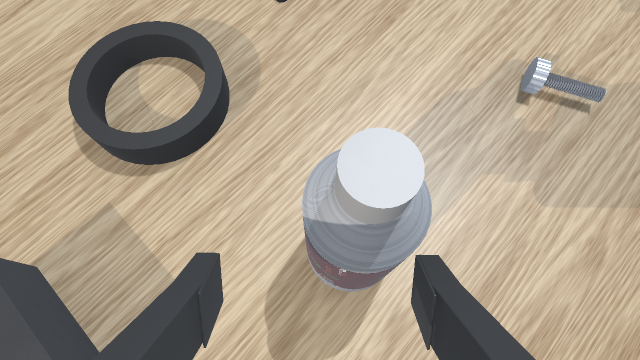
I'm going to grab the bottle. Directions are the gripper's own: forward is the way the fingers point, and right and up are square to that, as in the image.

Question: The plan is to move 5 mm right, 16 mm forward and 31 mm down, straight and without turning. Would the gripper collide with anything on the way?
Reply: No.
